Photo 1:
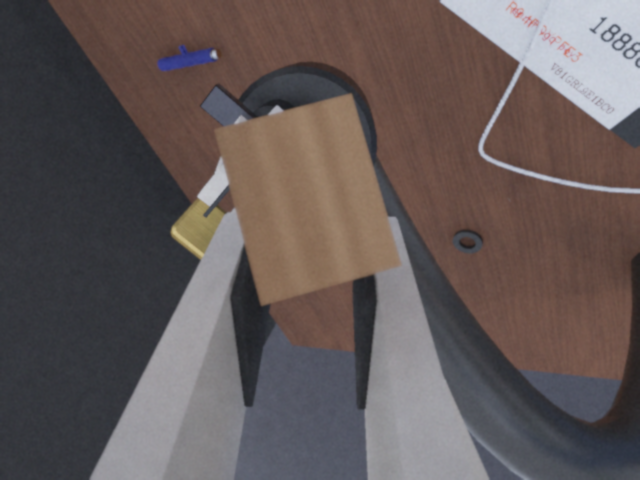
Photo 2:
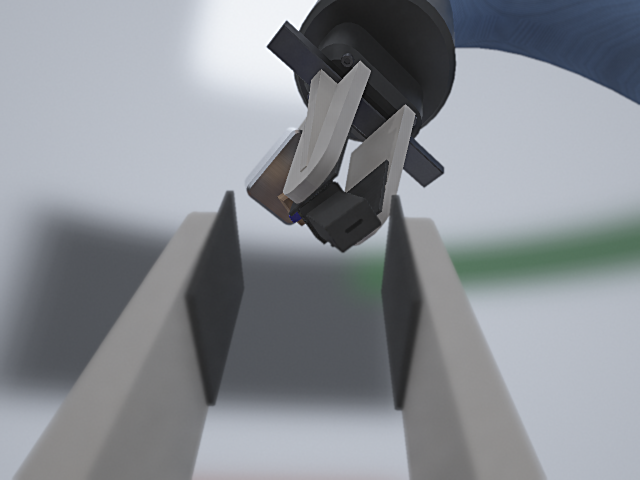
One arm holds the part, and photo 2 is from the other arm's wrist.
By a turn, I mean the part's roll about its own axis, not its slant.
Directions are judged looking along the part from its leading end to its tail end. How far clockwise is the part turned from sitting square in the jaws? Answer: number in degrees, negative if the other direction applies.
+17.2
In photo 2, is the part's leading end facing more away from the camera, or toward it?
toward
